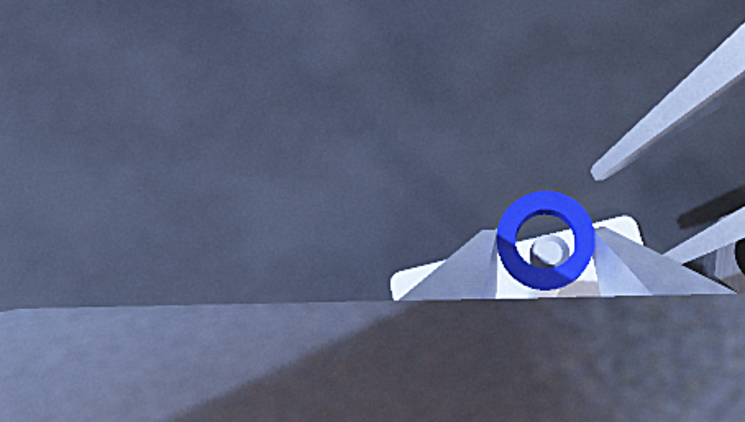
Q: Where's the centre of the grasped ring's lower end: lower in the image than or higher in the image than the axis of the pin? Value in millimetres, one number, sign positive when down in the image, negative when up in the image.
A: -1.8
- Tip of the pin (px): (550, 252)
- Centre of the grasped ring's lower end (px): (545, 243)
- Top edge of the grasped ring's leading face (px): (544, 197)
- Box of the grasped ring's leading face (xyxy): [497, 197, 592, 290]
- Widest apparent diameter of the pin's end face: 24 px
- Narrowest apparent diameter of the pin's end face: 23 px
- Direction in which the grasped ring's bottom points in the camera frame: [0.03, 0.22, 0.97]
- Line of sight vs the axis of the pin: 11°
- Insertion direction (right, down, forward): [0.03, 0.22, 0.97]
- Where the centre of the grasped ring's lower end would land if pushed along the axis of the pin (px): (545, 243)
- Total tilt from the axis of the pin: 0°
